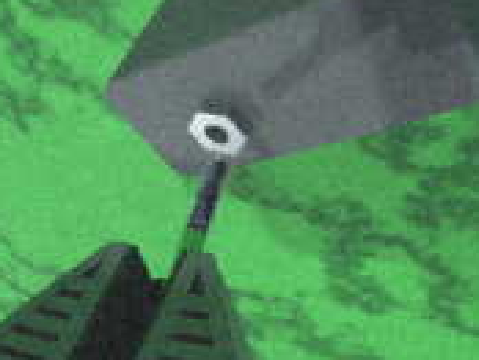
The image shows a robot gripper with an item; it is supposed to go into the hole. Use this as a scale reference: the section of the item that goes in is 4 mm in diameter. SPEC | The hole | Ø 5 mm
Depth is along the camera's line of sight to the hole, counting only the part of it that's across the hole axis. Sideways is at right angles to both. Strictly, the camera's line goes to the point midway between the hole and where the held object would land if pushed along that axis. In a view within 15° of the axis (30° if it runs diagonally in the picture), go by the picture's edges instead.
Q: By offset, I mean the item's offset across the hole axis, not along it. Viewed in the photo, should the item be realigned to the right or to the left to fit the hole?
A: Left

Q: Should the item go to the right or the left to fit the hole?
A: It should go to the left.

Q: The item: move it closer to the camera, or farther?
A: Farther

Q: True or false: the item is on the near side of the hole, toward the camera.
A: True

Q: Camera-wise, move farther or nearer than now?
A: Farther

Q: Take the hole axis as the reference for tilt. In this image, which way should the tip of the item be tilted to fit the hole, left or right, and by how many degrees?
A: Right, 3 degrees

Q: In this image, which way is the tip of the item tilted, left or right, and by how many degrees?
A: Left, 3 degrees

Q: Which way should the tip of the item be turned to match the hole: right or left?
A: Right
